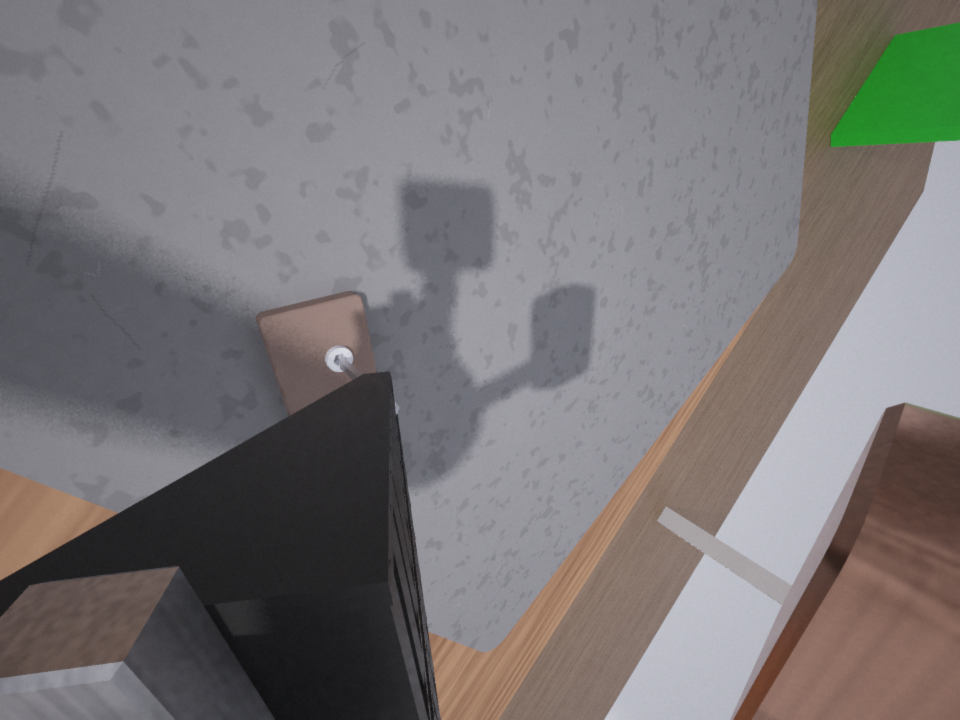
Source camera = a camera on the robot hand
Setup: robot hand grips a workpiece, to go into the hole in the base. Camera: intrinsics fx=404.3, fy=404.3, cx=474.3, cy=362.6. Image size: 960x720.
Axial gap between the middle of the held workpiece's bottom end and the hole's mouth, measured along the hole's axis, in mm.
4.6 mm

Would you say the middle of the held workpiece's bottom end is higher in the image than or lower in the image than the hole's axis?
Lower

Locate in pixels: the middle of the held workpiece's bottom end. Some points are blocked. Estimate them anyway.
(345, 365)

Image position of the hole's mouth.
(340, 359)

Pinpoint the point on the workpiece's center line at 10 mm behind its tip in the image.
(354, 374)

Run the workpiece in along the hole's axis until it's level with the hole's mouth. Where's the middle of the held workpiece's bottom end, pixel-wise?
(340, 361)

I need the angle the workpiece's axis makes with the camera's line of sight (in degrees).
26.2 degrees

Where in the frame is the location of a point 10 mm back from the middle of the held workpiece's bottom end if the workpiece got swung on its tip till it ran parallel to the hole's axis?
(355, 375)

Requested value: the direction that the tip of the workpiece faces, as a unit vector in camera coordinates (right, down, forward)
[-0.58, -0.30, 0.76]
